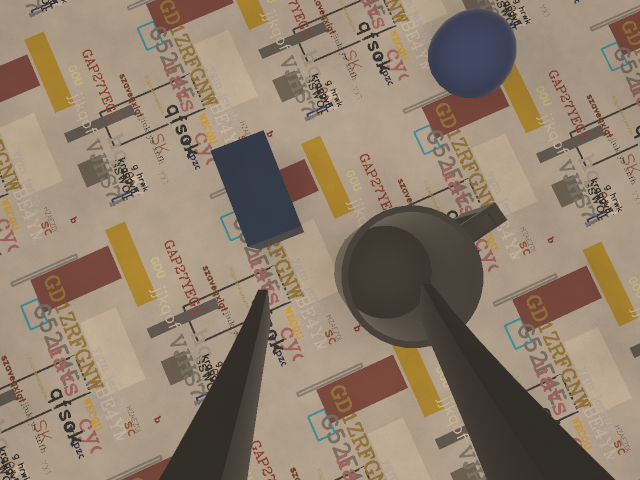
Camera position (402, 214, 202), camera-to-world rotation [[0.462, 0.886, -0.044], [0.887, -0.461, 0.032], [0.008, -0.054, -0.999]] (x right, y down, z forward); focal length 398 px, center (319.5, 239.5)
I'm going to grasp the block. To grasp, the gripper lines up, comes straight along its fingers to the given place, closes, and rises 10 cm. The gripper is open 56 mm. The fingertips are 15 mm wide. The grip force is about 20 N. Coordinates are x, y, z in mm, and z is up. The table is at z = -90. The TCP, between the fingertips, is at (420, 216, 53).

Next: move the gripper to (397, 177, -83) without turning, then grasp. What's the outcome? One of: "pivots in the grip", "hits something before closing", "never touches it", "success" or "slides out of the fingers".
never touches it

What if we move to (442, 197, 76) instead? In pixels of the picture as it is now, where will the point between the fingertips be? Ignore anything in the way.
(328, 401)

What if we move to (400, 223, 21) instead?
(332, 250)

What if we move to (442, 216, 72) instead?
(380, 369)

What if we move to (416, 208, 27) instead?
(320, 296)
